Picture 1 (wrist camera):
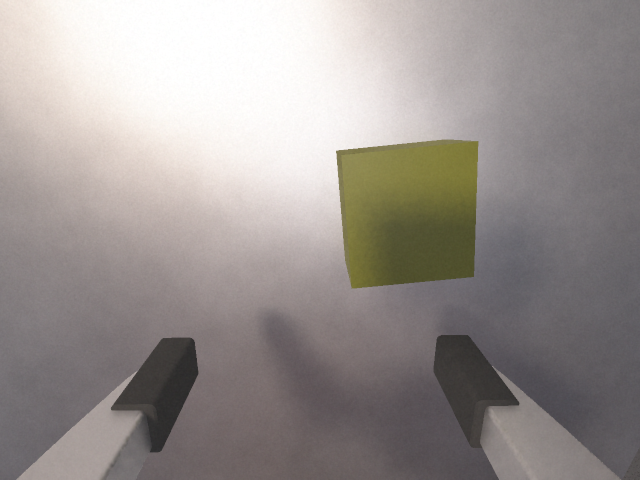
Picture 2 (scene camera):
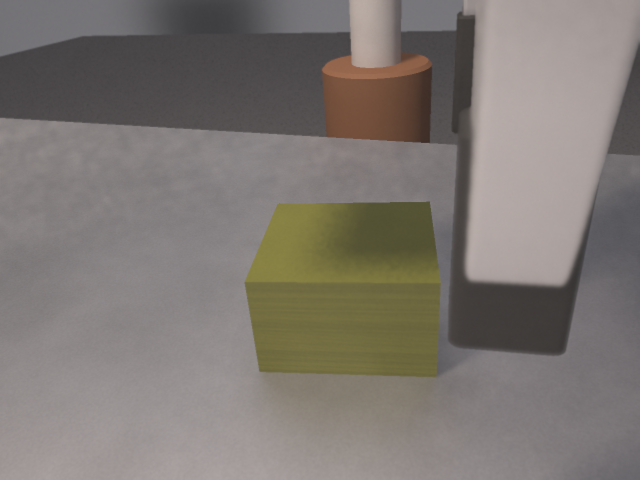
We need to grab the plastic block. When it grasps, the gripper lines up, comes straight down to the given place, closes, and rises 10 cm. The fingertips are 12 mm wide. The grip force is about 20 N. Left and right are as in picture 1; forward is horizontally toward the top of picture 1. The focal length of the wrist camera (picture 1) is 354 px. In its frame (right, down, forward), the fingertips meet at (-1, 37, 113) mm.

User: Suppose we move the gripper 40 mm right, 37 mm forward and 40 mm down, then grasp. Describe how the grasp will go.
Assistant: It's held firmly, and lifts cleanly.

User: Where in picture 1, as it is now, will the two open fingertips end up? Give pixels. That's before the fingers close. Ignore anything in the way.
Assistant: (321, 214) and (511, 212)

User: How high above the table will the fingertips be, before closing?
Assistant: 25 mm

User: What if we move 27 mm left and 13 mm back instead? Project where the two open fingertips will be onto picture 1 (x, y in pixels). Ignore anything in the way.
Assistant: (119, 391) and (350, 389)

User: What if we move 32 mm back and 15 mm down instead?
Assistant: (217, 403) and (414, 401)

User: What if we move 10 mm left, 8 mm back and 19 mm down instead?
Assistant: (188, 343) and (389, 341)

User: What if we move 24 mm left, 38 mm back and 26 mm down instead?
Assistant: (168, 396) and (348, 394)

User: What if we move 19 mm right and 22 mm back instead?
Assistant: (259, 411) and (483, 408)

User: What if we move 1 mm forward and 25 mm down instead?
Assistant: (217, 314) and (413, 312)

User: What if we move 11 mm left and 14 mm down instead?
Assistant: (177, 333) and (390, 331)
